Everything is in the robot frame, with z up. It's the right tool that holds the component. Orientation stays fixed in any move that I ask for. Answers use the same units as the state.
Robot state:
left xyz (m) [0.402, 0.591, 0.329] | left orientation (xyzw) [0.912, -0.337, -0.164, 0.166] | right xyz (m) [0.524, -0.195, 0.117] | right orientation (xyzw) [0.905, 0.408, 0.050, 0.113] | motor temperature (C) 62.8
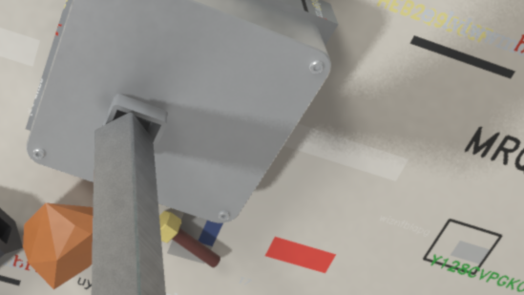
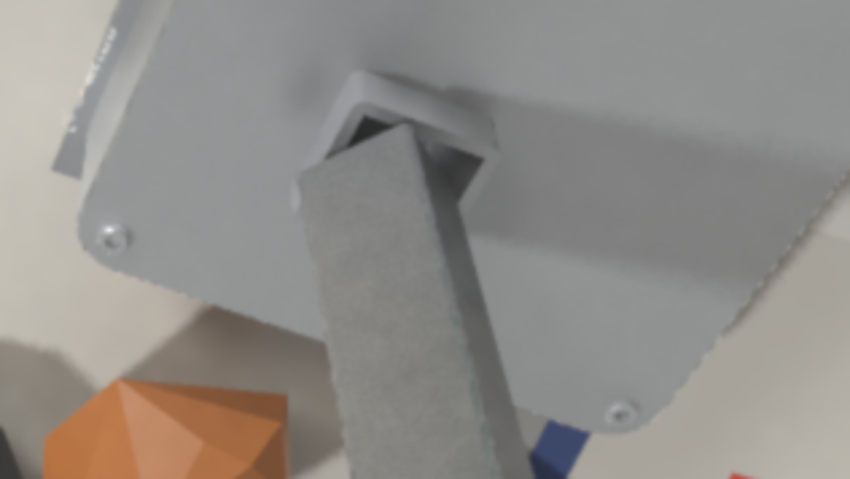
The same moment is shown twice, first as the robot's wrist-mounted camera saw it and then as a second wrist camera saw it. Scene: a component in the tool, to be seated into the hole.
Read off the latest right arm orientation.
[0.905, 0.408, 0.050, 0.113]
